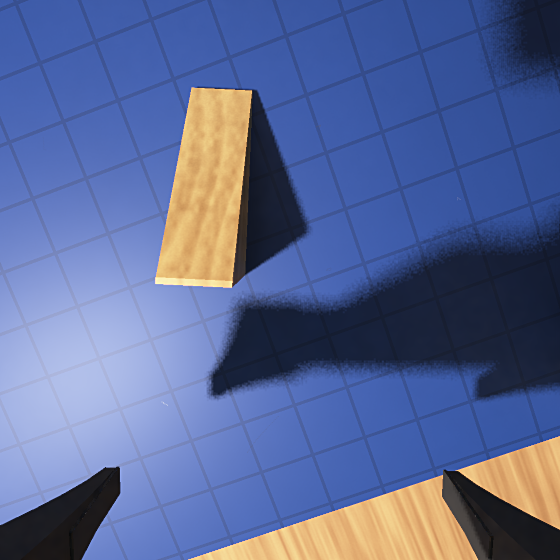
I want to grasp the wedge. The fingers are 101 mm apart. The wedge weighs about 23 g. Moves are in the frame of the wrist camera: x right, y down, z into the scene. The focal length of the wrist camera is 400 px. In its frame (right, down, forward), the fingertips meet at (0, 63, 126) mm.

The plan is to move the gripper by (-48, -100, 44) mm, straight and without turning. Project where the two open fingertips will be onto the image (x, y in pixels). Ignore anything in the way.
(47, 190) and (286, 192)

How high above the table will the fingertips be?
-10 mm

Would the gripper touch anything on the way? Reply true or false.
true

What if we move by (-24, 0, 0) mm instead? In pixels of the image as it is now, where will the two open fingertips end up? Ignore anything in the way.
(42, 479) and (364, 482)

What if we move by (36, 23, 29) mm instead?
(244, 502) and (506, 505)
